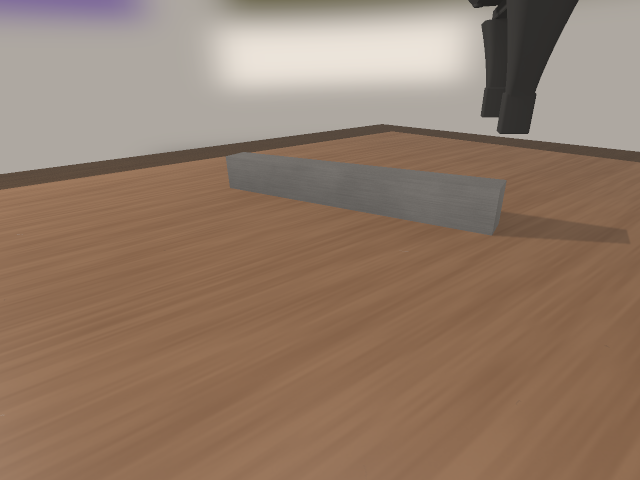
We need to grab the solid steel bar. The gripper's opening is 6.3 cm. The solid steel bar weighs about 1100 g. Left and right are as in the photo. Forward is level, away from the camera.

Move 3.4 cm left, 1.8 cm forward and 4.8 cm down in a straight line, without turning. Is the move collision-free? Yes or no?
Yes
